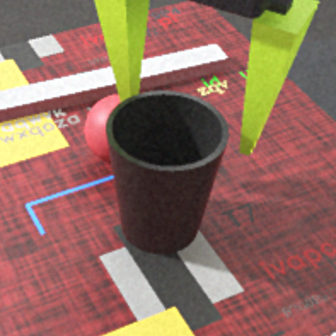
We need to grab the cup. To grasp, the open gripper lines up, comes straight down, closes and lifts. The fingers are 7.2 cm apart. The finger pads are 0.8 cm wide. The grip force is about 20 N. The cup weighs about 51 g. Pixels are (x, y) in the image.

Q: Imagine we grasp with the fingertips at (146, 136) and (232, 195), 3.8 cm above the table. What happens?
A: It's held firmly, and lifts cleanly.
